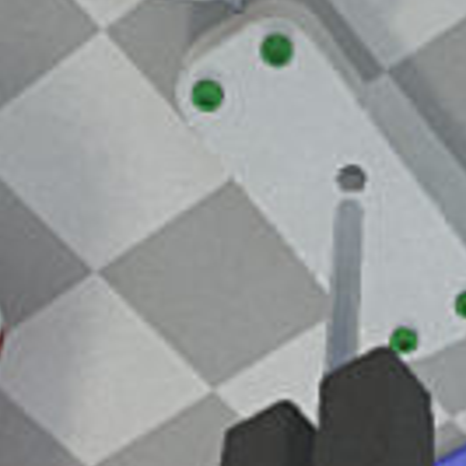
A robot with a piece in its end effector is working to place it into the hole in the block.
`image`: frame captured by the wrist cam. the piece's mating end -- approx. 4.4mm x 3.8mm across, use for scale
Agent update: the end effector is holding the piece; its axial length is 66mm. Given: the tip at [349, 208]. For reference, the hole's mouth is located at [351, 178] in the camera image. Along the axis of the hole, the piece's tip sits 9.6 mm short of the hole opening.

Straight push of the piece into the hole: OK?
Yes. It's lined up and straight, so guide it straight in.

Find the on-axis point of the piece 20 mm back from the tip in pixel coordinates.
[345, 278]

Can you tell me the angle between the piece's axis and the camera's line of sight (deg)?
29.0

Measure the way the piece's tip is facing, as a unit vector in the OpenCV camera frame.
[-0.01, -0.58, 0.81]

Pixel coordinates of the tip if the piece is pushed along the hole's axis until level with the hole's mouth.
[350, 178]

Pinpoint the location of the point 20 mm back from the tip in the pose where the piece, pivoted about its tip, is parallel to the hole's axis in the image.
[345, 278]
